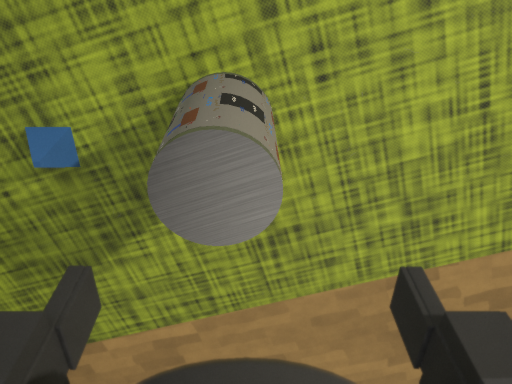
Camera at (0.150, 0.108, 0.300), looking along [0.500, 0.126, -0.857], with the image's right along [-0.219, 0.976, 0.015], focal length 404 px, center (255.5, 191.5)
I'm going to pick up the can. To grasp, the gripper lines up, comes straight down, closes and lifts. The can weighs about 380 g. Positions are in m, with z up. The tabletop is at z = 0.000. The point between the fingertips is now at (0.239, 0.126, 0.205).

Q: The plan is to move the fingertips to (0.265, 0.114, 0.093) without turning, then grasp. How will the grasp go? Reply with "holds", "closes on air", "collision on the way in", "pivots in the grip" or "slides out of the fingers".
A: holds

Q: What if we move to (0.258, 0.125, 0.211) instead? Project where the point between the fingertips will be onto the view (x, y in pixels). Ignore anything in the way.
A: (231, 342)
